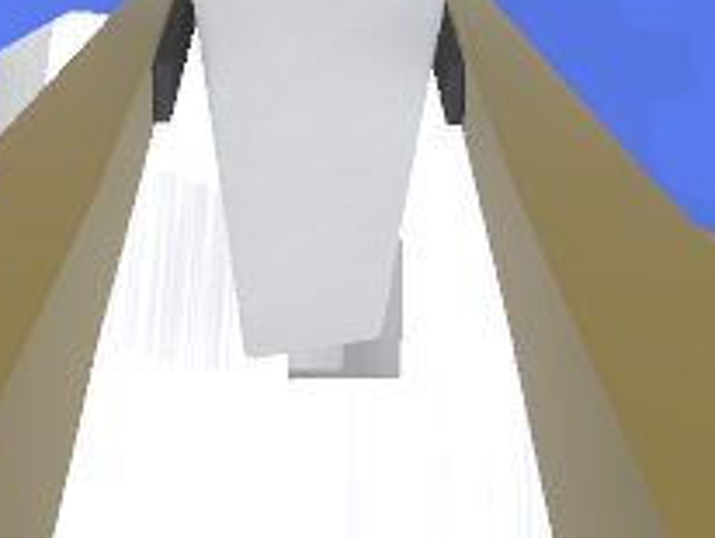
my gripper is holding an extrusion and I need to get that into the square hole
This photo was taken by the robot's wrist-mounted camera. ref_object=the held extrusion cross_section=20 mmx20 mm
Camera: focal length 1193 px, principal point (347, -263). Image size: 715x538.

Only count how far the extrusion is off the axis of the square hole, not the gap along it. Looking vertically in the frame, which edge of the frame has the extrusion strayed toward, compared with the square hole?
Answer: The top edge
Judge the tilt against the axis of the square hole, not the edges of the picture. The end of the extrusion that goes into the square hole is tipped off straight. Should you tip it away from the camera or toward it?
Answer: toward
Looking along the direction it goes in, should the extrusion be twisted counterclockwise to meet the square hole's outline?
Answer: No.
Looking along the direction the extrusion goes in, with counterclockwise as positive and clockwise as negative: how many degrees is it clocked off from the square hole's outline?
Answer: 6°
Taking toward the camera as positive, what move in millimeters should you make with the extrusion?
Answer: -16.9 mm
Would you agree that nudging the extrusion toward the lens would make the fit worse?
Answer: Yes
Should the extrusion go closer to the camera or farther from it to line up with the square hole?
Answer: Farther
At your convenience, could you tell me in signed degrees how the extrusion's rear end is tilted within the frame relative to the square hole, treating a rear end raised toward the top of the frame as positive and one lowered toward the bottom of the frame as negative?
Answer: +15°
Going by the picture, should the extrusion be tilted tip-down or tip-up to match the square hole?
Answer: tip-up
